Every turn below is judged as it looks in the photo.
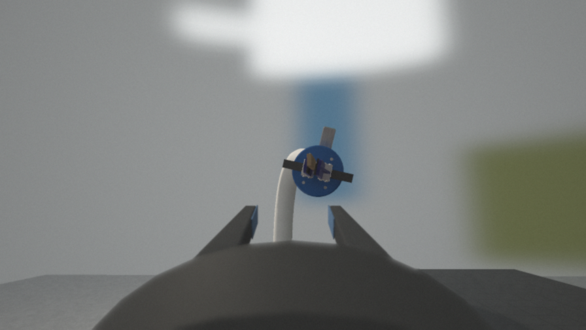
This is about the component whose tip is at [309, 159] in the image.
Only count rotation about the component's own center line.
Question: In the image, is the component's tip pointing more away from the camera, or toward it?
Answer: toward
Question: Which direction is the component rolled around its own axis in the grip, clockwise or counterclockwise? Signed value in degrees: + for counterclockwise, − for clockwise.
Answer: 14
